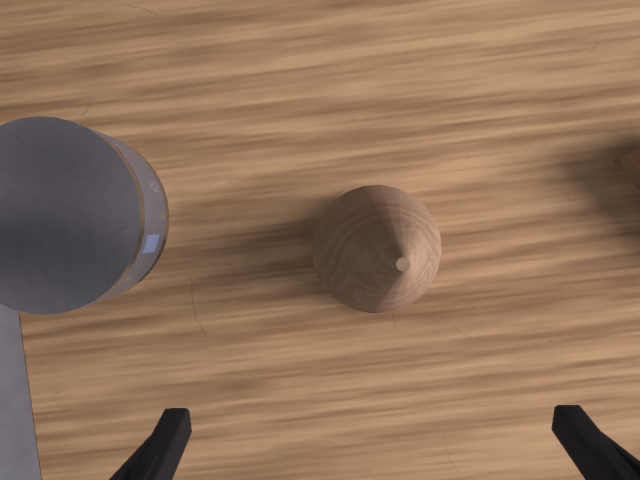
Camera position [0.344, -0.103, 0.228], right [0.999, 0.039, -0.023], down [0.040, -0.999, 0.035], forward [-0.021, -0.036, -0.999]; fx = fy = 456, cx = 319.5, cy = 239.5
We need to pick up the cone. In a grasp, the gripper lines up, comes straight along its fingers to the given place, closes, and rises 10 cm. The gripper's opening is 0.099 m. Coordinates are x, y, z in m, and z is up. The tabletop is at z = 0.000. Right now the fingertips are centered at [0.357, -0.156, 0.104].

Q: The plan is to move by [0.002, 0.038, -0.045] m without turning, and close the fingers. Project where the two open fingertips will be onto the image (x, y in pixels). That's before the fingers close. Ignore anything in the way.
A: [236, 267] and [503, 263]

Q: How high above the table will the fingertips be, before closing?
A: 0.059 m

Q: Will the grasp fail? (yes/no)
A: no

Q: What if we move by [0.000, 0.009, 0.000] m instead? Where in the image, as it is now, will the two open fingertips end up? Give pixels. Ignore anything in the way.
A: [192, 386] and [554, 383]

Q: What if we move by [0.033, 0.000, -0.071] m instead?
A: [316, 353] and [548, 350]
